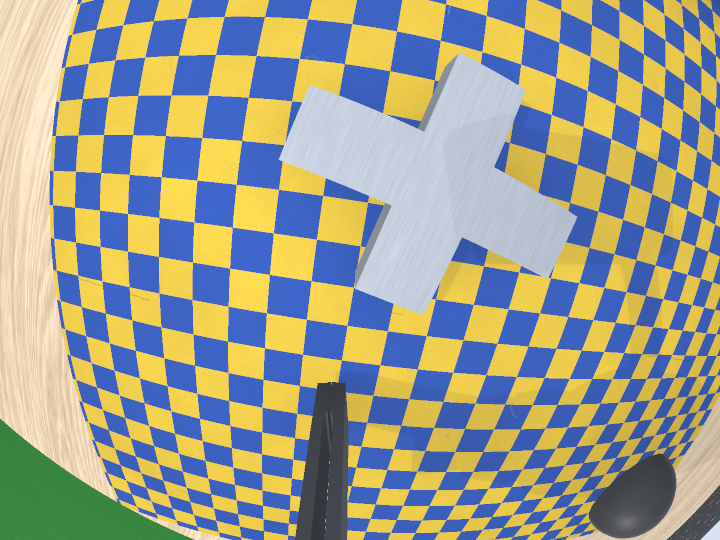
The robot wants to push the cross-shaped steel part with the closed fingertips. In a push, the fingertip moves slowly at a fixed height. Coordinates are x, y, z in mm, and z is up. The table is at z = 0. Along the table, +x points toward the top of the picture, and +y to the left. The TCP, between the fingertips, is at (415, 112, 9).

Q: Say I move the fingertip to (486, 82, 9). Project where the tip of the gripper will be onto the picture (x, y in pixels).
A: (435, 193)

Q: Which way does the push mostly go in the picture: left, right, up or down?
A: up

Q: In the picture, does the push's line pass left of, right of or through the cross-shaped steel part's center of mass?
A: Through it

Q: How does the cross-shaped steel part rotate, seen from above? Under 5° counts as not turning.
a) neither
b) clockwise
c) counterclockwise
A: a
